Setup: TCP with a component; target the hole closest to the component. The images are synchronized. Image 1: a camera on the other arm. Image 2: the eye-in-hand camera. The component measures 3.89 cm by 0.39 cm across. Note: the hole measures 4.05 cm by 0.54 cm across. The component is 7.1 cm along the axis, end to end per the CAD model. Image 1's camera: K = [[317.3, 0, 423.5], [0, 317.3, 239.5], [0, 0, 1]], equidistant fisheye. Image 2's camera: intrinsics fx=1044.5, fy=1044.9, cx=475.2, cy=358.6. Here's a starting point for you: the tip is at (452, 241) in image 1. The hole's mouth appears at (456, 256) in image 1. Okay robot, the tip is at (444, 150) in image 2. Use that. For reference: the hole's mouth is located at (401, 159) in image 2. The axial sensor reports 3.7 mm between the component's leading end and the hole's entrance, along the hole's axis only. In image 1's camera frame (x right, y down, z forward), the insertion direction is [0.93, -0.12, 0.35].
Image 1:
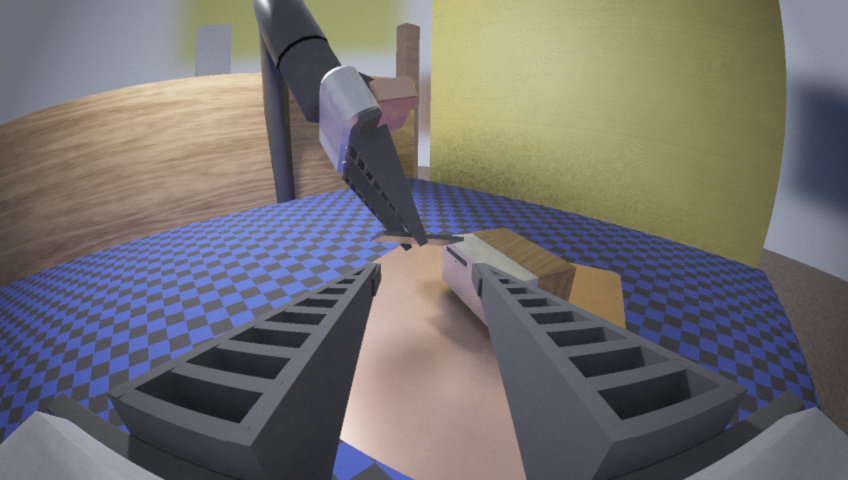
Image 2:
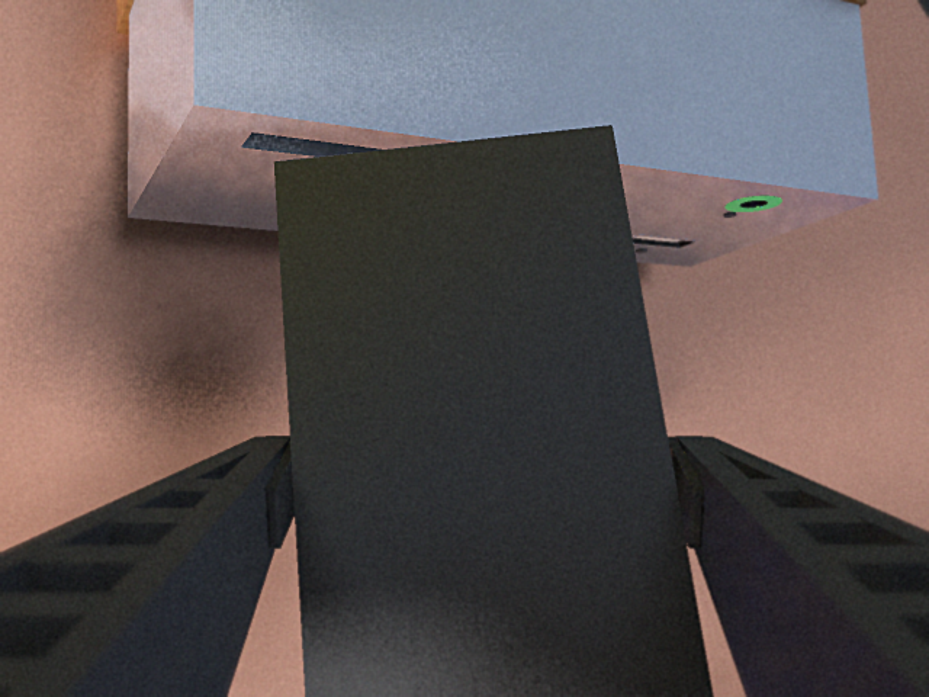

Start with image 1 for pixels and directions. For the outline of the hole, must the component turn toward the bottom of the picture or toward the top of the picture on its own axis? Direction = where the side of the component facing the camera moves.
Down

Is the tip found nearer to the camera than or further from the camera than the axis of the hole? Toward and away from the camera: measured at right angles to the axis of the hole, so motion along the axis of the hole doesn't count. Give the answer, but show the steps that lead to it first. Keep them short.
Image 1: tip at (452, 241), hole at (456, 256)
Image 2: tip at (444, 150), hole at (401, 159)
Let g be the gap along the axis, d the offset away from image 1's camera, and s the offset downward in image 1
s ≈ -13.2 mm
In image 1 it looks 0.8 mm out along the axis: 0.9 g + 0.44 d + 0.01 s = 0.8
In image 2 it looks 5.0 mm across the axis (right is positive): -1.0 d + 0.03 s = 5.0
Solving: g = 3.7 mm, d = -5.4 mm
Answer: Nearer

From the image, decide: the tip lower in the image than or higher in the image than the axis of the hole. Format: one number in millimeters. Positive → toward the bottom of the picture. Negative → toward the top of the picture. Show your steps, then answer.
Tip at (452, 241), hole at (456, 256)
Gap along the axis ≈ 3.7 mm
Pushed straight in, it lands at (456, 241)
Its miss has a component of 14.6 px toward the top of the picture
Scale that way ≈ 1.1 px/mm
Offset = 14.6 / 1.1 = 13.3 mm
Answer: -13.3

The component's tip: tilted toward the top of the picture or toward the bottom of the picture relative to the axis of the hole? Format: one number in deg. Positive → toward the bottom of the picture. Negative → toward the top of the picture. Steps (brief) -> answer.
Tip at (452, 241)
50 mm back along its center line: (400, 237)
If it were straight, that would be at (399, 249)
The difference has a component of 10.8 px toward the top of the picture
At about 1.2 px/mm, that's 10.8 / 1.2 = 9.0 mm
Its rear end leans asin(9.0 / 50) = 10° that way, so its tip points toward the bottom of the picture
Answer: 10

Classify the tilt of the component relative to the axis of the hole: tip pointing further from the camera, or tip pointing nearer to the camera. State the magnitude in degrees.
Further, 4°
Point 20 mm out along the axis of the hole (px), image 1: (436, 259)
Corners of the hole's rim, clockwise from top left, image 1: (446, 245), (467, 262), (466, 267), (446, 250)
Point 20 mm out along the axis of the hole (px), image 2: (406, 311)
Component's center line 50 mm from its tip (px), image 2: (495, 586)
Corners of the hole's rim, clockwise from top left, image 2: (252, 132), (547, 170), (527, 182), (240, 147)
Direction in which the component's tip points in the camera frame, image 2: [-0.11, -0.94, 0.32]
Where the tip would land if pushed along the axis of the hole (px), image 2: (443, 120)

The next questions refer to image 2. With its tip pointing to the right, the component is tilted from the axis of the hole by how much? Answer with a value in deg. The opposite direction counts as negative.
-4

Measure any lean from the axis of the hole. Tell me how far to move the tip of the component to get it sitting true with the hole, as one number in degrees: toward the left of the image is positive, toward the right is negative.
-4°

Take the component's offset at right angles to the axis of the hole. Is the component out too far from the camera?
No

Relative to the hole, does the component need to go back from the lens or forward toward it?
Back from the lens, 13.3 mm.
